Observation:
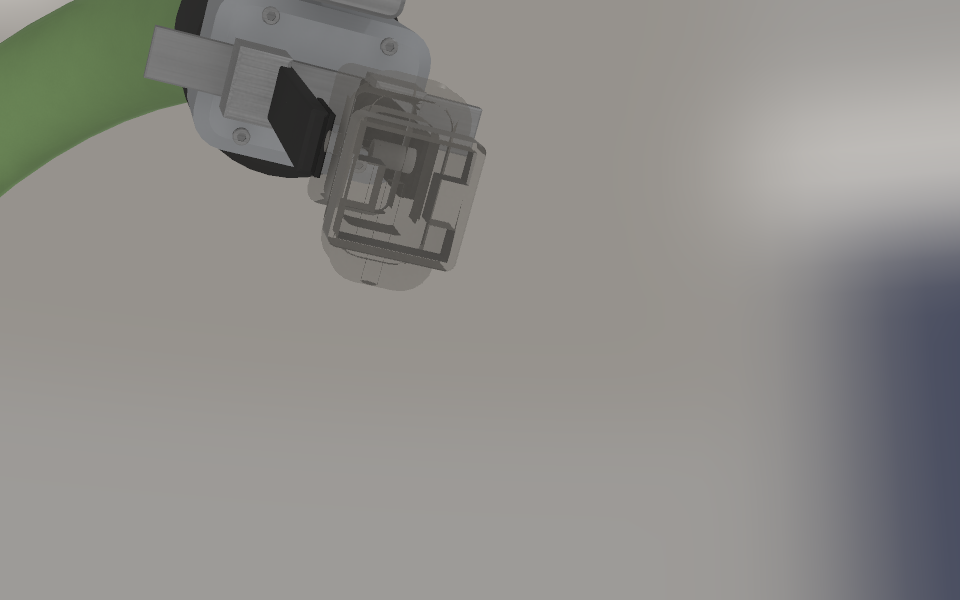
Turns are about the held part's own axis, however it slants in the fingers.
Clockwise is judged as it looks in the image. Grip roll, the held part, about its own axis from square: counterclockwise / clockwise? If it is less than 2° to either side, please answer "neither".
neither
